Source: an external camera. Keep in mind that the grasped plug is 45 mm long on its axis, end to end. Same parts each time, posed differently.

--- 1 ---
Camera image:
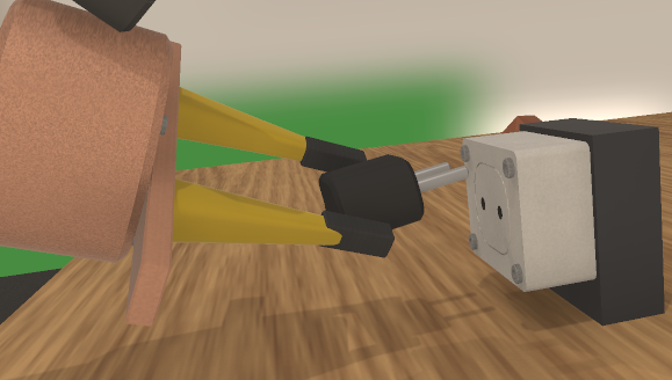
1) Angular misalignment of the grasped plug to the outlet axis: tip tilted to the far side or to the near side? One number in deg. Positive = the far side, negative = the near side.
2

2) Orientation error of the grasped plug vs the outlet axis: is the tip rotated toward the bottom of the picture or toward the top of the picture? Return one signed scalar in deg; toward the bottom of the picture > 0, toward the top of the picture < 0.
-9

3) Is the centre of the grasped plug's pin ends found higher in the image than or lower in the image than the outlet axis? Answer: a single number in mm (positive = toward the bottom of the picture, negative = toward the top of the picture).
-14.9

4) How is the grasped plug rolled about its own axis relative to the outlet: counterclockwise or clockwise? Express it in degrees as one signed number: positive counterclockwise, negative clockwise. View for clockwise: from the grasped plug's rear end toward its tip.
2

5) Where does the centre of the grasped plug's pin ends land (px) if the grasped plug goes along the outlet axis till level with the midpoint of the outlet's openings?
[488, 165]

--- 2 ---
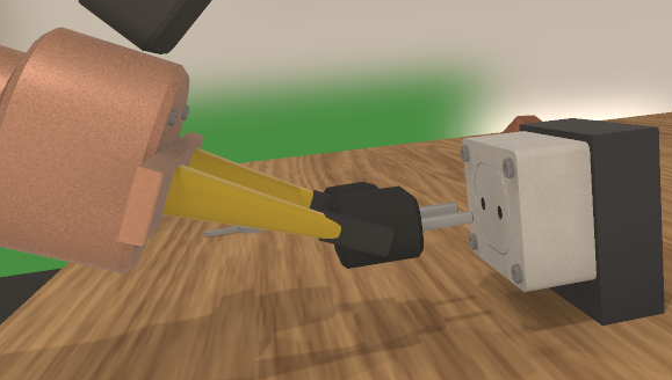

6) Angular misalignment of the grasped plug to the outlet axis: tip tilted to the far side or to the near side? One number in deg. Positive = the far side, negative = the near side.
0

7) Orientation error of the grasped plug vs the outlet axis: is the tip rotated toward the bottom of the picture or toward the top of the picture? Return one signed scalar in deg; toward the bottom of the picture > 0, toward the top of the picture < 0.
0

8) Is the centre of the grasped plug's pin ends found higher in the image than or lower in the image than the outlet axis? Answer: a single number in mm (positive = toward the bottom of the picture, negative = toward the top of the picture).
0.0

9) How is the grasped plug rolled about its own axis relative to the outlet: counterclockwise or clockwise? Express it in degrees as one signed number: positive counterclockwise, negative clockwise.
0

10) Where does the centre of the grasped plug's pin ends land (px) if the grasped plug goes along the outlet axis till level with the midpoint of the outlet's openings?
[491, 208]

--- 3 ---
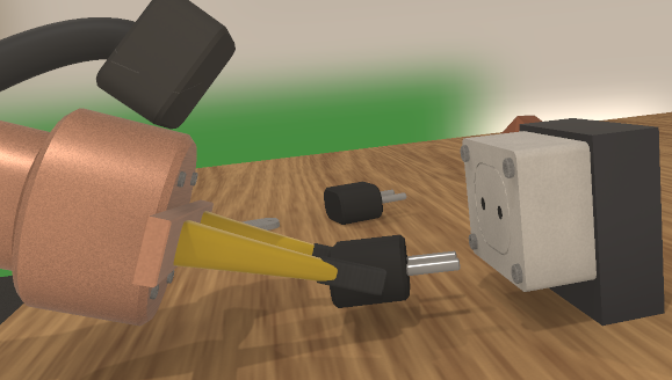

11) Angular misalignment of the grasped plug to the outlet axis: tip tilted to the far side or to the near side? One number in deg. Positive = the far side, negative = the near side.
-11

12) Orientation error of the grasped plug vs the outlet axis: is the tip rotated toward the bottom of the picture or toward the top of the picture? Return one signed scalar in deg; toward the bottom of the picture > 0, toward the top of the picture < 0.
3

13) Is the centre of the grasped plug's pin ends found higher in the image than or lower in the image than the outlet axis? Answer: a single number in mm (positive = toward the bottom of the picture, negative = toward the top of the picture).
16.6

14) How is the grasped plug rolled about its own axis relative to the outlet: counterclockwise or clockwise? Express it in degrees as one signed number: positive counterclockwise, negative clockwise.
7

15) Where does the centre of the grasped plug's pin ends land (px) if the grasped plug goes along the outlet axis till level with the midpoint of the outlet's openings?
[488, 254]
